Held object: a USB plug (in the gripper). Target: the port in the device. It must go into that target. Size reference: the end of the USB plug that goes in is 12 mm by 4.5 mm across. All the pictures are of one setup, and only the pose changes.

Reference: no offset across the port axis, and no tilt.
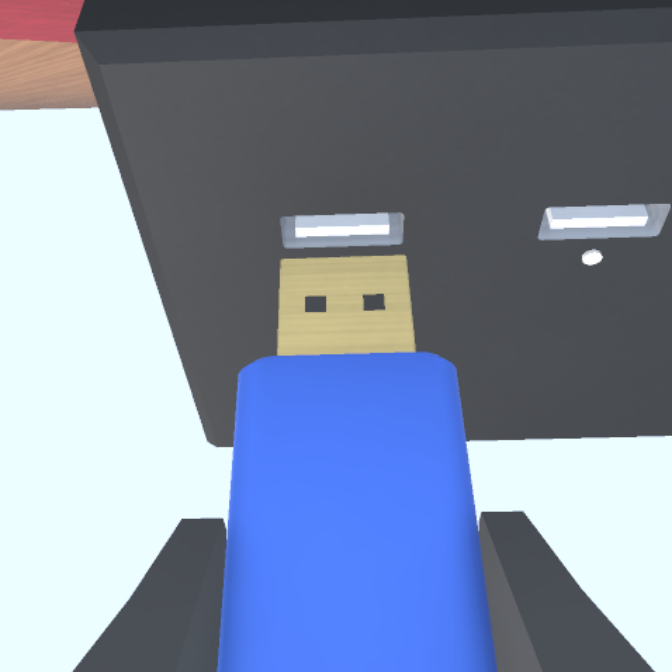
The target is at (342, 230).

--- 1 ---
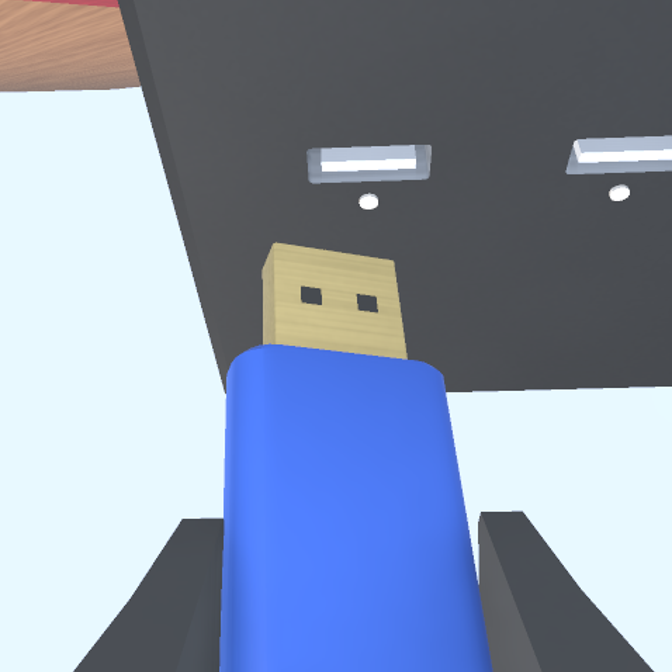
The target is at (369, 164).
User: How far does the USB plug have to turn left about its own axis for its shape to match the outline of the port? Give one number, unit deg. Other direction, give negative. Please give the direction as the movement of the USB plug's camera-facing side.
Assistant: 20
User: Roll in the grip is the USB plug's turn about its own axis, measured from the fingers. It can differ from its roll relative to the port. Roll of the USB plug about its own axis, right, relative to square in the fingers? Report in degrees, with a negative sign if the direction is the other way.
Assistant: 20
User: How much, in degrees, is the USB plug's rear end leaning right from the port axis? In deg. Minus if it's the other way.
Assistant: 3
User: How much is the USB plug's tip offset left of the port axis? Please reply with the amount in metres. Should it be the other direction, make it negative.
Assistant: 0.0044
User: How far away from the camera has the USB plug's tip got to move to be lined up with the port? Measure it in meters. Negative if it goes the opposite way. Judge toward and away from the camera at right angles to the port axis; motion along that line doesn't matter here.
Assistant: -0.0033
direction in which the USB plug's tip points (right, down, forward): [-0.05, -0.79, 0.62]

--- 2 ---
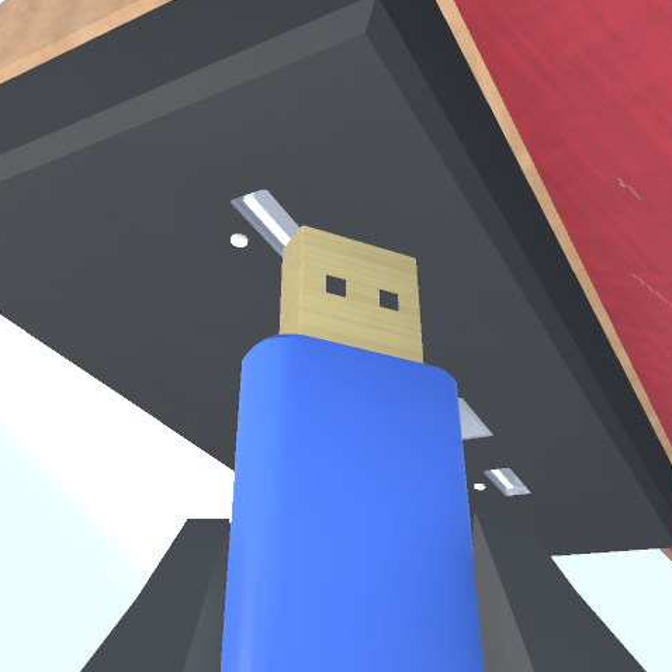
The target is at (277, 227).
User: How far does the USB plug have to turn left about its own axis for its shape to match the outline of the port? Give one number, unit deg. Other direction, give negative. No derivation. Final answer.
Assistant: -34
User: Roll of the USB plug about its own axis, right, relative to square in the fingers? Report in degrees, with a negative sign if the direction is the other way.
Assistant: 28
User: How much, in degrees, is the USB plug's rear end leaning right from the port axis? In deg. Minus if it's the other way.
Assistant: 5
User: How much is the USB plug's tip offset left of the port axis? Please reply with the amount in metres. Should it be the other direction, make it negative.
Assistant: -0.0078
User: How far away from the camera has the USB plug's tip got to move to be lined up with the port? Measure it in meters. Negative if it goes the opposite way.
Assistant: 0.0116
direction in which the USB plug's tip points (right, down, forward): [0.01, -0.83, 0.56]

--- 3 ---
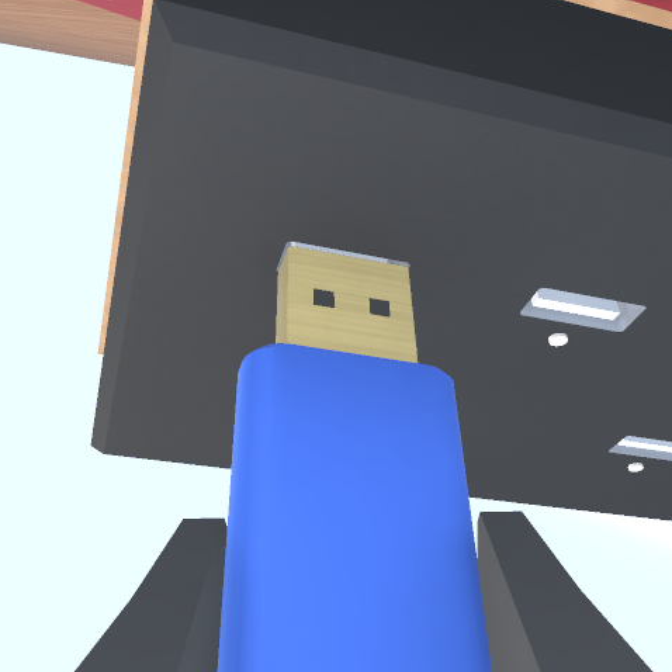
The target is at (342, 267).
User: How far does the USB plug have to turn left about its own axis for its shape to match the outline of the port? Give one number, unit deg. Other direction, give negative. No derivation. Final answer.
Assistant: 0
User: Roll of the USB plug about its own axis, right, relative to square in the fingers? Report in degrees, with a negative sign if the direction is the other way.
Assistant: 18
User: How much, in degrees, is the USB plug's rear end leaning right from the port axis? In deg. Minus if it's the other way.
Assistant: 0
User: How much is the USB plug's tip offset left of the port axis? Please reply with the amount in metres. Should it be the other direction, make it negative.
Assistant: 0.0000
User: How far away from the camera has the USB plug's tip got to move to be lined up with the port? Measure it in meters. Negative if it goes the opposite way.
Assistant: 0.0000
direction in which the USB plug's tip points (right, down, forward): [-0.01, -0.77, 0.64]

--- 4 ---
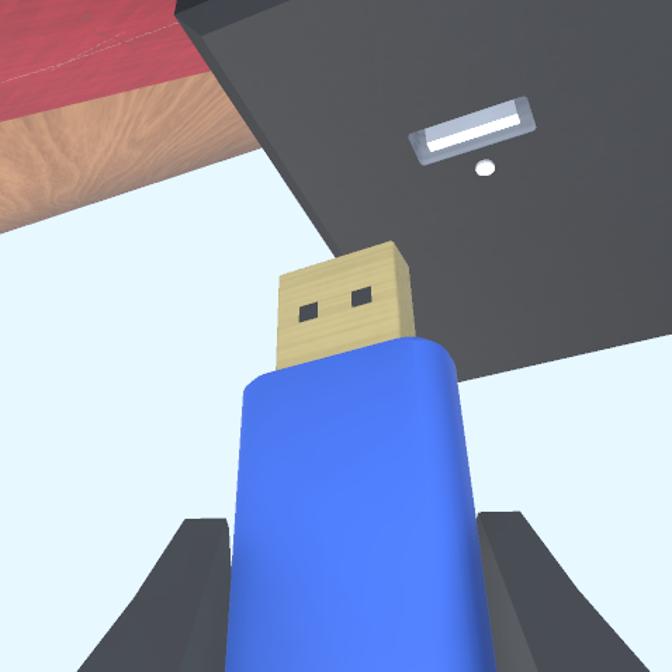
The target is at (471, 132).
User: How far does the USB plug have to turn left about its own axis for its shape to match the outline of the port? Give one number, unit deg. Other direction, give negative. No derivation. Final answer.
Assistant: -2
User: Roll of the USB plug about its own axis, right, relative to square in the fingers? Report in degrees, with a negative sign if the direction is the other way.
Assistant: -23
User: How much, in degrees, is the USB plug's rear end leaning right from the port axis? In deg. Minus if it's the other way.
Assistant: 0
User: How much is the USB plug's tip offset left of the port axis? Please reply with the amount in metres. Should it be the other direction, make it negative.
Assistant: 0.0142
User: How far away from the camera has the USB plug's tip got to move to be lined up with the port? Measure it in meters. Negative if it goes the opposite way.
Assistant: -0.0038
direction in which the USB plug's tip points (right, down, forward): [-0.01, -0.76, 0.65]

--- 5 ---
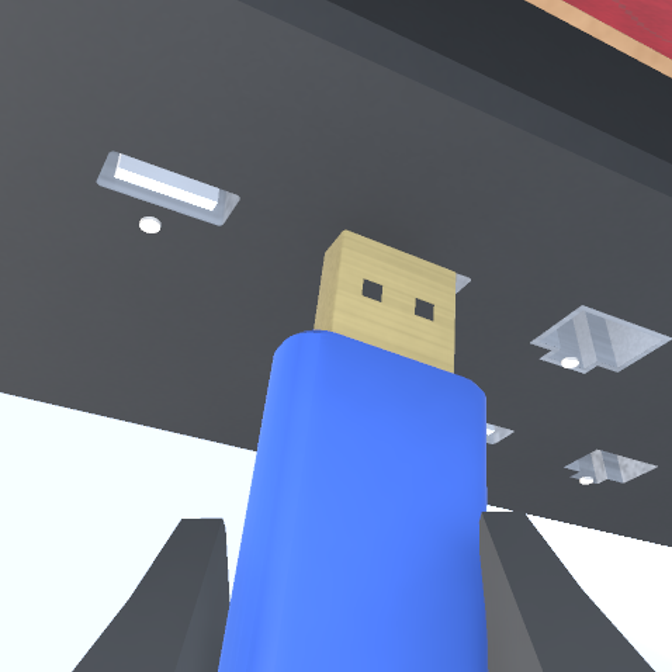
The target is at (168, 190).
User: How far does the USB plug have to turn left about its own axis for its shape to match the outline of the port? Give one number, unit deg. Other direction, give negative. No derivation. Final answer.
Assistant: -3
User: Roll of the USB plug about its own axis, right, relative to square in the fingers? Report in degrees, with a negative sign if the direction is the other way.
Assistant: 27
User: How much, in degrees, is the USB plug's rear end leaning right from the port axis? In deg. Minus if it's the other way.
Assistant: -6
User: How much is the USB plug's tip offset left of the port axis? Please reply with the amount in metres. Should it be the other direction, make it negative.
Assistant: -0.0210
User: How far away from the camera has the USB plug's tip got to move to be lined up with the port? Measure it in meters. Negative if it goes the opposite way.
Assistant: -0.0050
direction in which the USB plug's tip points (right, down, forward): [0.12, -0.79, 0.60]

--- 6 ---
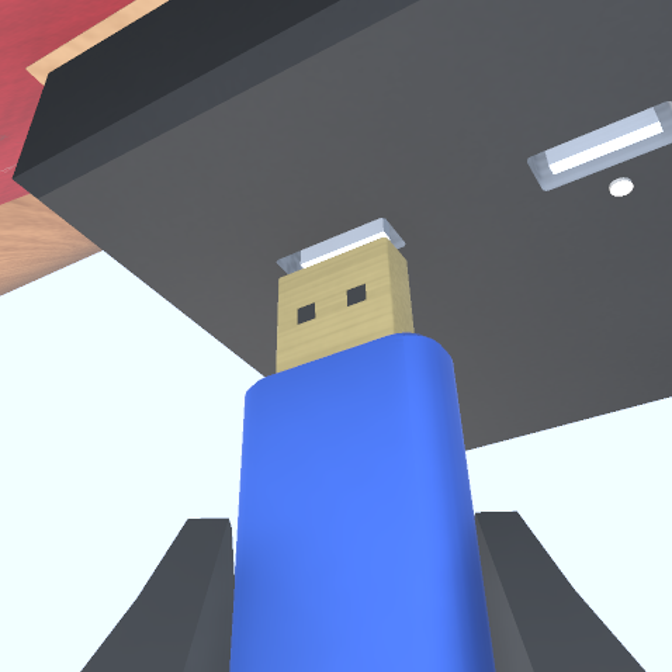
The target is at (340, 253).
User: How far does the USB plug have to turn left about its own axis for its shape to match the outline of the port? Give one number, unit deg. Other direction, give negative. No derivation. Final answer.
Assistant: 0
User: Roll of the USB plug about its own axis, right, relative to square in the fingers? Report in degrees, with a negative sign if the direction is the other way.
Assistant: -29
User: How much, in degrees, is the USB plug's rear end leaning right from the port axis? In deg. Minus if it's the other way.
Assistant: 0
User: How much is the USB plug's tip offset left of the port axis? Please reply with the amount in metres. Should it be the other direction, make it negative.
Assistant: -0.0001
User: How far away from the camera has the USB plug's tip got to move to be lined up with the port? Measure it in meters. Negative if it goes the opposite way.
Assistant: 0.0001
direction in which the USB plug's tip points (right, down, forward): [-0.01, -0.77, 0.64]

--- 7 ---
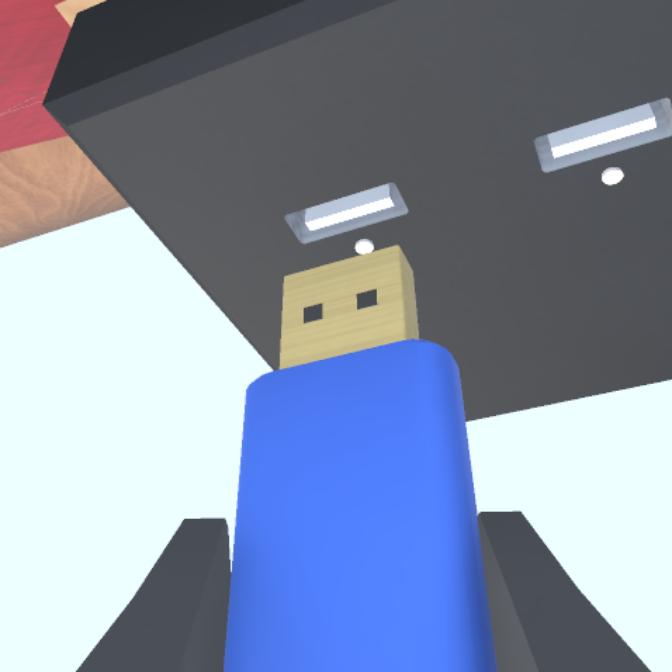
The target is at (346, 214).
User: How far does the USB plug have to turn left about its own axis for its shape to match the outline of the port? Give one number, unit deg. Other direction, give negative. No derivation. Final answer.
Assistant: 0
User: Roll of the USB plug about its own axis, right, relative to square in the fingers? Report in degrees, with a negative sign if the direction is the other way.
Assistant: -21
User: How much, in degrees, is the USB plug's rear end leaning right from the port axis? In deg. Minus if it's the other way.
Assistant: 0
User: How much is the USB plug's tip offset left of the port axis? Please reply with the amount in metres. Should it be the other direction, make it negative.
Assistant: 0.0000
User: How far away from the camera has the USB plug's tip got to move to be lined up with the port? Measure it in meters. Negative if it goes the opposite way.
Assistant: -0.0001
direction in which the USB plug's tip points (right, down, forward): [0.01, -0.75, 0.66]
